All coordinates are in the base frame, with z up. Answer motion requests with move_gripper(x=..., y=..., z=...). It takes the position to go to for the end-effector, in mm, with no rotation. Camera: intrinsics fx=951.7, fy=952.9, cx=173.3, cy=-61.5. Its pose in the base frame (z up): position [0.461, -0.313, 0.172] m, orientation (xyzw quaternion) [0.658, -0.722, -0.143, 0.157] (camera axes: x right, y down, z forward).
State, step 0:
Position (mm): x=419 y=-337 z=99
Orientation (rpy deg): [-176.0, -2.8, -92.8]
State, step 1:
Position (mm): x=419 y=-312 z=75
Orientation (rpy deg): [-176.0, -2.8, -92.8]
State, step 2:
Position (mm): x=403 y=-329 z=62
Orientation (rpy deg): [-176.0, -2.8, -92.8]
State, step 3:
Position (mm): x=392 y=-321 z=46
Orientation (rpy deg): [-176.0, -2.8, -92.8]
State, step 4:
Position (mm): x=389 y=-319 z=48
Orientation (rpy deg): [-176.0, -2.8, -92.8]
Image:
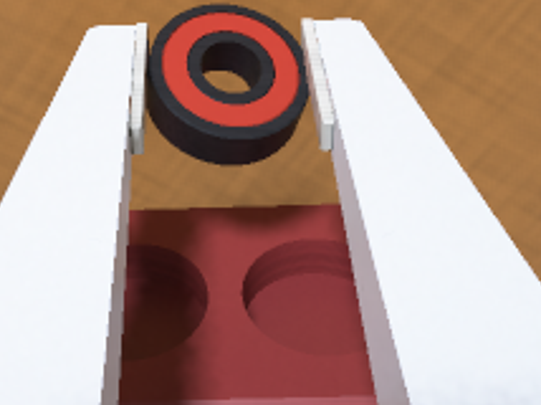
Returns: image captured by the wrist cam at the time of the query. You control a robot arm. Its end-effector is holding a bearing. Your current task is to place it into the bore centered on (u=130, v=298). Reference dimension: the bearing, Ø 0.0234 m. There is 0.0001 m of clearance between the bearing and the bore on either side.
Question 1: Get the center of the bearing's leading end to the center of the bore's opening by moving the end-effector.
move_gripper(x=360, y=-302, z=57)
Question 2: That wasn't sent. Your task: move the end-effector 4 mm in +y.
move_gripper(x=389, y=-315, z=48)
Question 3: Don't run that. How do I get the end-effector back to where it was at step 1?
move_gripper(x=419, y=-312, z=75)
